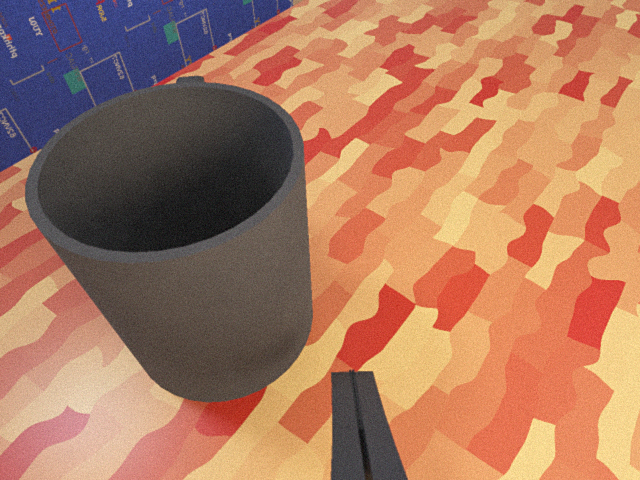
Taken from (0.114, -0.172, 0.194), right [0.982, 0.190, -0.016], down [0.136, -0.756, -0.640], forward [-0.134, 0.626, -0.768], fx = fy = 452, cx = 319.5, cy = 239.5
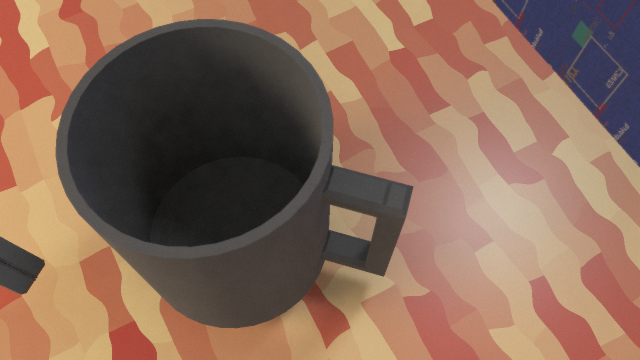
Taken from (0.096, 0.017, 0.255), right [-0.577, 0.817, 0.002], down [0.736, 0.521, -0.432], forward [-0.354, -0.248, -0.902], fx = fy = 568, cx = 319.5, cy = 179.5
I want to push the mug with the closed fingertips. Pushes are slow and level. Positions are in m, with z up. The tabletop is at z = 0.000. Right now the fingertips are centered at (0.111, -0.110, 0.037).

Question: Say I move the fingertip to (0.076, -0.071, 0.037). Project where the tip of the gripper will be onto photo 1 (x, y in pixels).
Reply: (283, 287)

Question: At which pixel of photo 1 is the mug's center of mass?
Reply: (207, 251)

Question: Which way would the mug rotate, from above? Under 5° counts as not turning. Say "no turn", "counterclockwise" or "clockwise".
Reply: counterclockwise

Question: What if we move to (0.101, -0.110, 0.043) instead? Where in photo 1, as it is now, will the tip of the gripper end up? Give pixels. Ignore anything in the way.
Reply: (326, 380)

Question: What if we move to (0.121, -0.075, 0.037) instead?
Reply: (389, 310)
